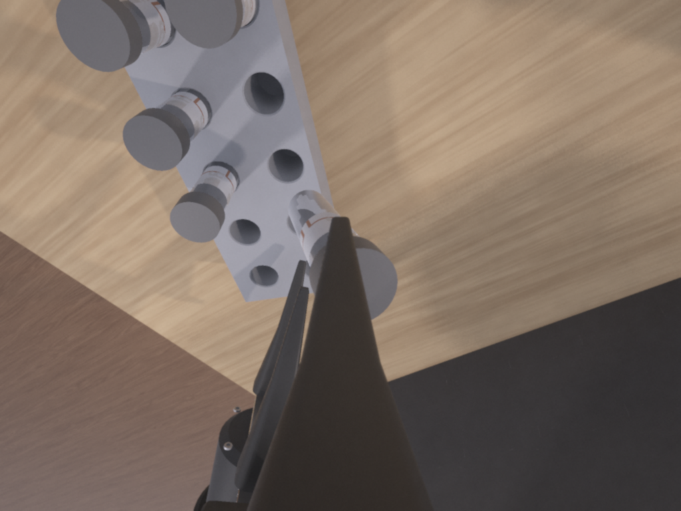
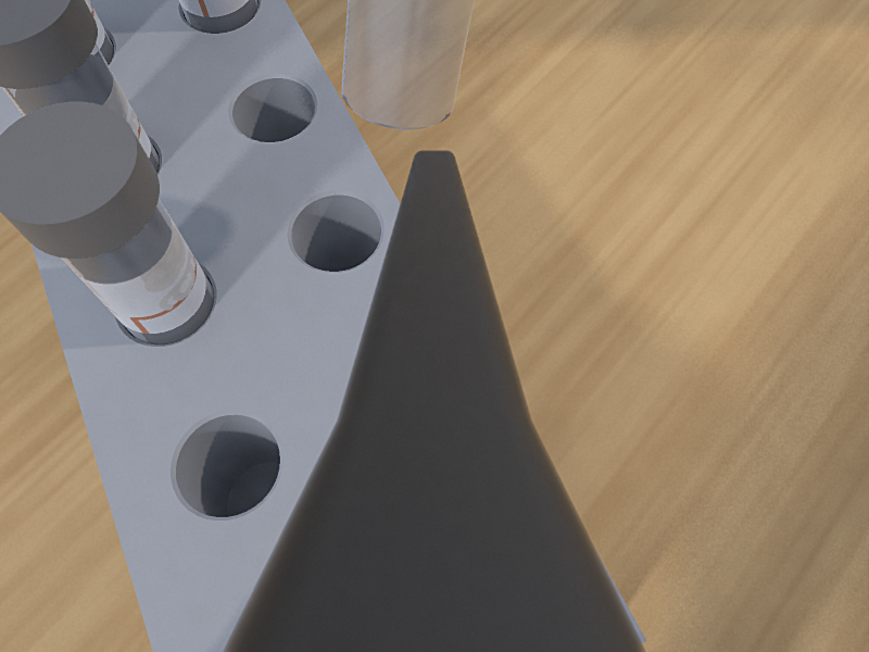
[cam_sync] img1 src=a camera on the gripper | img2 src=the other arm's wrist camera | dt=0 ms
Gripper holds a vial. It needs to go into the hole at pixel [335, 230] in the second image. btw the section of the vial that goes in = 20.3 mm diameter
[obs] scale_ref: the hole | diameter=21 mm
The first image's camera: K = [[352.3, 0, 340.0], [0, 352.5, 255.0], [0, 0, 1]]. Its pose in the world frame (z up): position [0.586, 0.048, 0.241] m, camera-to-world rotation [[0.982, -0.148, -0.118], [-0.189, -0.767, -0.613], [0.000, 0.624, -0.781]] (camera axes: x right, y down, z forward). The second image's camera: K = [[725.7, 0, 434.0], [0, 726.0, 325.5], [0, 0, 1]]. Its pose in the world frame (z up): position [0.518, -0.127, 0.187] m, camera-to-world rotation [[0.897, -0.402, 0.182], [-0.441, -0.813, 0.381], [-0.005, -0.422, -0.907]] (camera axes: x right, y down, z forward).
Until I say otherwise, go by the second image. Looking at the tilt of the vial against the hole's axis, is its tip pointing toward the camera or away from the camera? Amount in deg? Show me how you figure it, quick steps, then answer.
Tip at (397, 102)
10 mm back along its center line: (404, 48)
If it were straight, that would be at (394, 60)
The difference has a component of 13.1 px away from the camera
At about 4.45 px/mm, that's 13.1 / 4.45 = 2.9 mm
Its tail end leans asin(2.9 / 10) = 17° that way, so its tip points toward the camera
Answer: Toward, 17 degrees

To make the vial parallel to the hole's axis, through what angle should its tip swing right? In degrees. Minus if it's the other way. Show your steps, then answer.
Tip at (397, 102)
10 mm back along its center line: (404, 48)
If it were straight, that would be at (394, 60)
The difference has a component of 12.5 px right
At about 5.9 px/mm, that's 12.5 / 5.9 = 2.1 mm
Its tail end leans asin(2.1 / 10) = 12° that way, so its tip points left
Answer: 12
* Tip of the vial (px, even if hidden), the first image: (308, 209)
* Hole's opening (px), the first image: (285, 166)
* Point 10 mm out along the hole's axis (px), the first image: (283, 173)
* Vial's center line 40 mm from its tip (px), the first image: (323, 233)
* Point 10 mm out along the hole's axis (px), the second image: (330, 205)
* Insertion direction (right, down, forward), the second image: [0.01, 0.42, 0.91]
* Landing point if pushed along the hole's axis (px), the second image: (406, 229)
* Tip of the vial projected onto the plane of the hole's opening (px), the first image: (313, 172)

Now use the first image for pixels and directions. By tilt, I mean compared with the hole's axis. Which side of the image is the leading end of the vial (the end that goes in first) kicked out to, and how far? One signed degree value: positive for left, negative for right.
9°

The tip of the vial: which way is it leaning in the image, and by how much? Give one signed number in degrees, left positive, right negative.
9°
